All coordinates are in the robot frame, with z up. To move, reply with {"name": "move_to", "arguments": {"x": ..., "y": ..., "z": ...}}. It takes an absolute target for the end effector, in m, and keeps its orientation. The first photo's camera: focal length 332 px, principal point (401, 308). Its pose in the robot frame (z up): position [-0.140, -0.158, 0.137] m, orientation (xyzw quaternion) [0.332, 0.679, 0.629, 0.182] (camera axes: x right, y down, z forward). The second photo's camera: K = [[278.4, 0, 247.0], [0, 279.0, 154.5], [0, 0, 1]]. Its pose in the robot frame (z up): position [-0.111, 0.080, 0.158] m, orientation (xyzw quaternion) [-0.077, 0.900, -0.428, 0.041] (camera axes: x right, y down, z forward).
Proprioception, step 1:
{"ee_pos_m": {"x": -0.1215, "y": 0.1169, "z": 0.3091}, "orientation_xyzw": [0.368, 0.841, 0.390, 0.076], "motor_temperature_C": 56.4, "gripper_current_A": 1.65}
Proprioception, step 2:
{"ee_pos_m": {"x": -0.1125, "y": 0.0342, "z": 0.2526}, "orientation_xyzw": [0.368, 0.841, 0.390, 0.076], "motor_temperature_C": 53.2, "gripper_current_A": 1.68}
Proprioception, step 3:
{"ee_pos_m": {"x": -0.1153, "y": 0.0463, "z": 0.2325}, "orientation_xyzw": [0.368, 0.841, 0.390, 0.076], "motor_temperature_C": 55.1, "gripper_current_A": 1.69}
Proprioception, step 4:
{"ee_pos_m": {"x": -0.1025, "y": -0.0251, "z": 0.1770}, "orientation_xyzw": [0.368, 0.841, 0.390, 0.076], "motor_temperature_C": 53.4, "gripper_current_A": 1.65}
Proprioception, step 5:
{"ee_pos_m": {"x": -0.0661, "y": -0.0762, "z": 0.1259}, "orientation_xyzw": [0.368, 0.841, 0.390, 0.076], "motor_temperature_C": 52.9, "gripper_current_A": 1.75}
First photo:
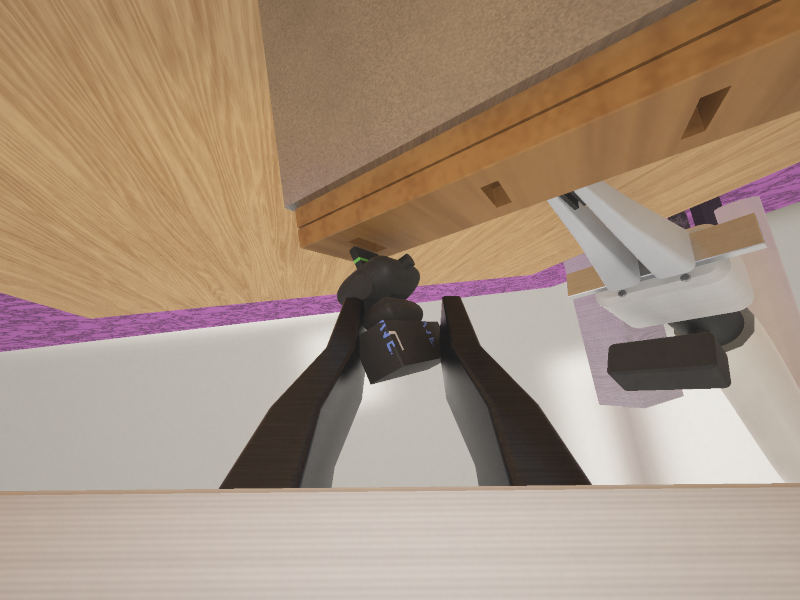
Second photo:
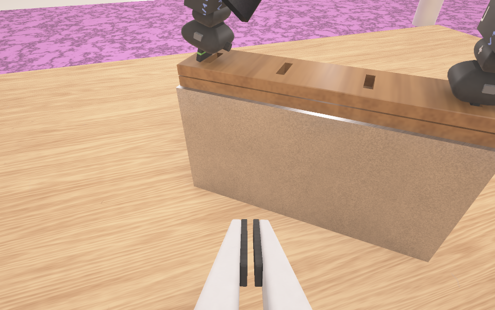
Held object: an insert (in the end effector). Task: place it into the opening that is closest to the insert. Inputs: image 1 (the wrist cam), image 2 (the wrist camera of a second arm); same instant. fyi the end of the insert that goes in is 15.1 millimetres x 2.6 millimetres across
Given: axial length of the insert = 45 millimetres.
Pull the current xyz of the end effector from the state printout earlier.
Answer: {"x": -0.0661, "y": -0.0762, "z": 0.1259}
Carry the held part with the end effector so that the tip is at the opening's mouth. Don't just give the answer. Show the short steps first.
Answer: Now at {"x": -0.0661, "y": -0.0762, "z": 0.1259}
Move by {"x": -0.0050, "y": -0.0021, "z": -0.0006}
x: -0.0661 - 0.0050 = -0.0711
y: -0.0762 - 0.0021 = -0.0783
z: 0.1259 - 0.0006 = 0.1253
Final answer: {"name": "move_to", "arguments": {"x": -0.0711, "y": -0.0783, "z": 0.1253}}
